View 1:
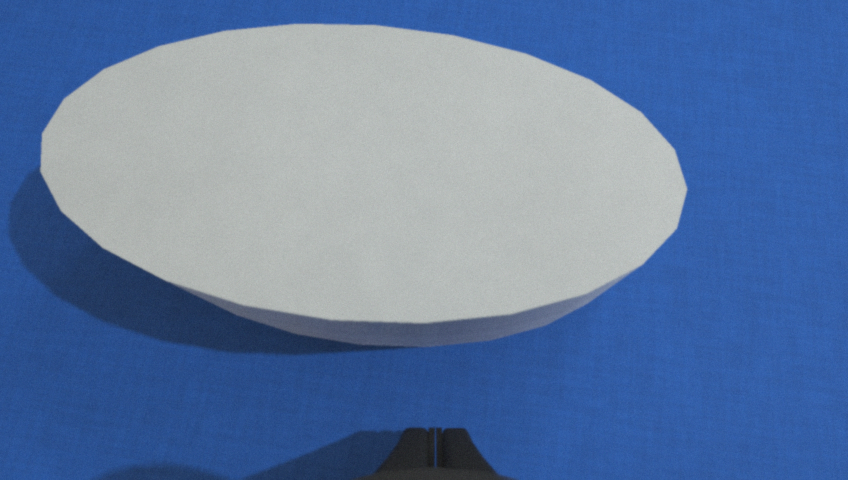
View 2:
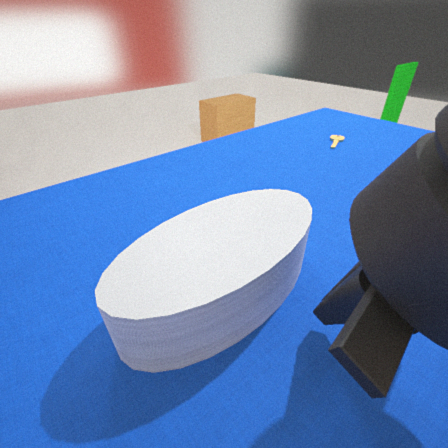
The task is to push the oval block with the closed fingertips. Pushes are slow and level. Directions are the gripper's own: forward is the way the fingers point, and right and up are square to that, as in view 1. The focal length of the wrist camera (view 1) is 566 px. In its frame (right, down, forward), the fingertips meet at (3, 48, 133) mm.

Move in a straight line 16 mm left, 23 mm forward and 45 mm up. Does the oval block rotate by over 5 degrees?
No.

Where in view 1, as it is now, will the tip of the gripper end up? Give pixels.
(372, 240)
